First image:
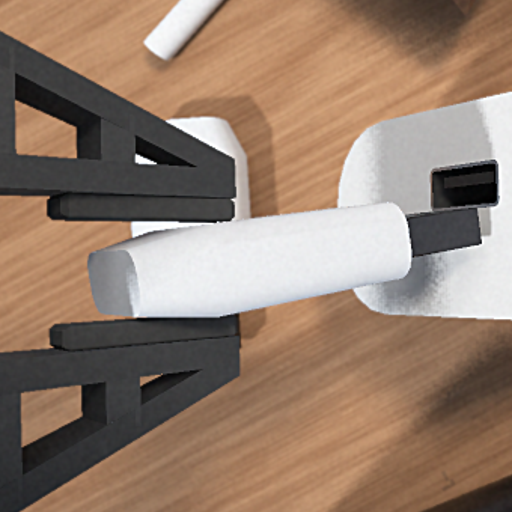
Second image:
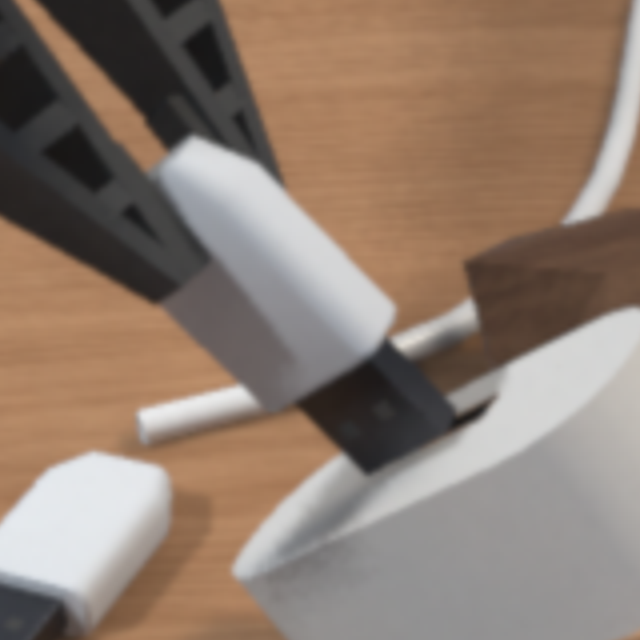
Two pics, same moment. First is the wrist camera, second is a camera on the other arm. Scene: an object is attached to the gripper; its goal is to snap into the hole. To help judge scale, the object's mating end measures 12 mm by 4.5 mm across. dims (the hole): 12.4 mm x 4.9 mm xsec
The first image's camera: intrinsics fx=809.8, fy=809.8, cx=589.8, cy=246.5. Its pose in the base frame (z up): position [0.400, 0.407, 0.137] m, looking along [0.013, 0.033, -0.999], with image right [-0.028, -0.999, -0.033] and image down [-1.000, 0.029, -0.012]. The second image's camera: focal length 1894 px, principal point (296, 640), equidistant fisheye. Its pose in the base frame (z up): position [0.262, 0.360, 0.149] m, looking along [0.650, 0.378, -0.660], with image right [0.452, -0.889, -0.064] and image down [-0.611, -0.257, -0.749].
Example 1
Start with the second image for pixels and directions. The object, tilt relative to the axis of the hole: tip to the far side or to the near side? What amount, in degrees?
5° to the far side
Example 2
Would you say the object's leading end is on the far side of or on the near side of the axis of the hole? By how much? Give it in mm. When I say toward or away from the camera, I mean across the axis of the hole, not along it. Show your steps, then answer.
The second image: tip at (411, 444), hole at (447, 428)
The first image: tip at (449, 227), hole at (463, 186)
Let g be the gap along the axis, d the offset away from the second image's camera, and s the offset to the right in the second image
s ≈ -3.9 mm
In the second image it looks 0.9 mm out along the axis: 0.97 g + 0.24 d = 0.9
In the first image it looks 5.2 mm across the axis (down is positive): -0.68 d - 0.73 s = 5.2
Solving: g = 1.8 mm, d = -3.5 mm
=> 3.5 mm to the near side
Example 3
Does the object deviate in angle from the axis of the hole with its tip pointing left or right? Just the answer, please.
Right
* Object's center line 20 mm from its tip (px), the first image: (301, 252)
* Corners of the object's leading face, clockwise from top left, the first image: (418, 212), (478, 207), (483, 244), (423, 247)
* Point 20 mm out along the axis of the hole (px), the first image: (318, 178)
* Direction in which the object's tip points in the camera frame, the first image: [0.66, -0.15, 0.73]
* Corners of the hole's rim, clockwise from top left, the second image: (415, 436), (498, 394), (480, 419), (396, 461)
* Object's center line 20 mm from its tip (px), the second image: (277, 307)
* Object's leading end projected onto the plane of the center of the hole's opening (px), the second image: (422, 457)
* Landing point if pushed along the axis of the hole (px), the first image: (460, 228)
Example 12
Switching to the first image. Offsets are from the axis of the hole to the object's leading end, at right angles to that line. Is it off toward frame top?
No
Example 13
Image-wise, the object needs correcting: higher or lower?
Higher
